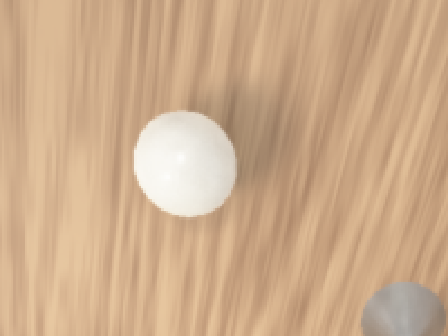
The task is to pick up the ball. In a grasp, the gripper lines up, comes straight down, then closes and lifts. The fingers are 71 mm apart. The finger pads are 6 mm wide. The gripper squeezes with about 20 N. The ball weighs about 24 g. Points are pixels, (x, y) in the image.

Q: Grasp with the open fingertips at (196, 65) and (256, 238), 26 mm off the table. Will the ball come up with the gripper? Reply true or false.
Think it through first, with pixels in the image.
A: Way in: clear.
The fingers overlap it by 9 mm from their tips.
They meet a corner or a slope.
That's too steep for friction to hold.
Answer: false
